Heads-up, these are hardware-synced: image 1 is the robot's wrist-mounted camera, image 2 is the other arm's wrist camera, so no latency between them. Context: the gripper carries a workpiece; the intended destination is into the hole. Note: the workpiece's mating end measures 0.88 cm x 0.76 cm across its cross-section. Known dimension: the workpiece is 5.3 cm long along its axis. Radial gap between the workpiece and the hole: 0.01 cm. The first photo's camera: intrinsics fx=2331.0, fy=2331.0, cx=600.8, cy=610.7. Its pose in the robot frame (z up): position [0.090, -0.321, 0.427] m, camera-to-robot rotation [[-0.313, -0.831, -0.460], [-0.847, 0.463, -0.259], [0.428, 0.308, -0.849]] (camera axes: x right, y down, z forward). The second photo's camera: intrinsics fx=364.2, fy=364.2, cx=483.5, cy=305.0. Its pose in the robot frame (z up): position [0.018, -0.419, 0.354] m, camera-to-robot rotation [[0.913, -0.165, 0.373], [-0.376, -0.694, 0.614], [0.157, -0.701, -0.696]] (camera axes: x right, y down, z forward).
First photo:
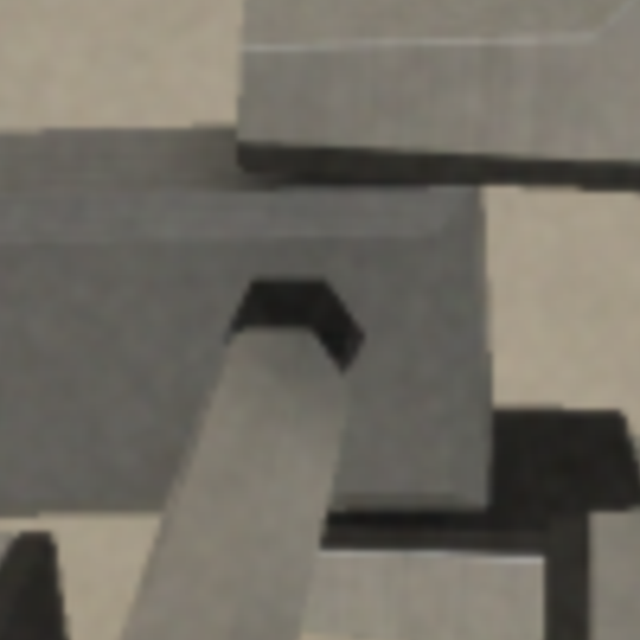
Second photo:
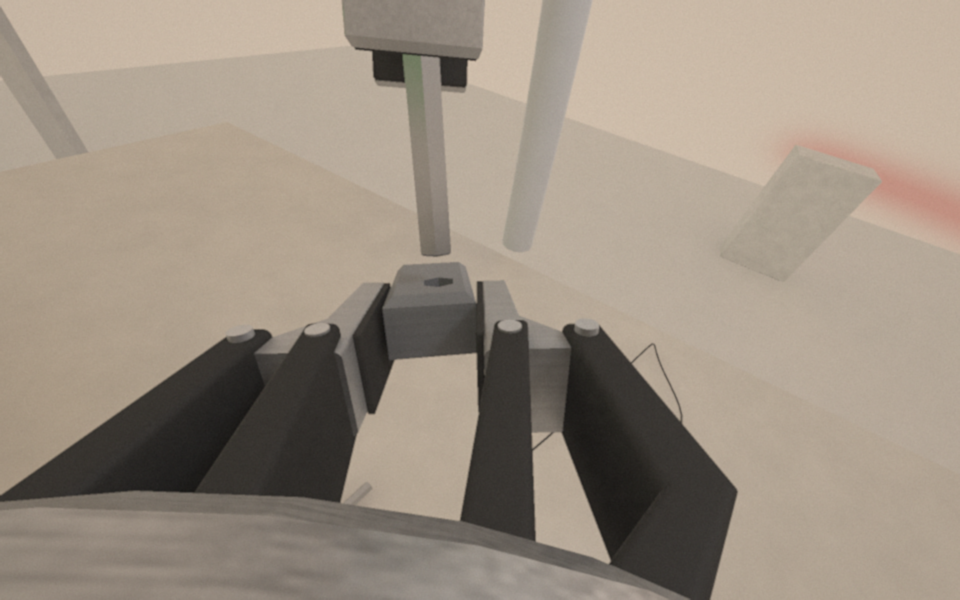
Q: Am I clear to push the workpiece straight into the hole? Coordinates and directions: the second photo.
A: Yes. It's lined up and straight, so slide it straight in.
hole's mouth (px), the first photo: [293, 338]
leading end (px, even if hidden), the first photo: [280, 386]
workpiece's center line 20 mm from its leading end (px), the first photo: [237, 539]
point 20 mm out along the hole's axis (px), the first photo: [255, 475]
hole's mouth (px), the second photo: [438, 281]
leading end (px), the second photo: [436, 253]
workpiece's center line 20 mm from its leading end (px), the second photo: [430, 171]
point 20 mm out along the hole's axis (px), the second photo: [432, 204]
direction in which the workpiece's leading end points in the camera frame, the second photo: [0.03, 0.94, 0.35]
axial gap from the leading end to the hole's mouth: 7.6 mm
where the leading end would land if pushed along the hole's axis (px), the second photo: [438, 281]
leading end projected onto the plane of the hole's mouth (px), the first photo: [293, 338]
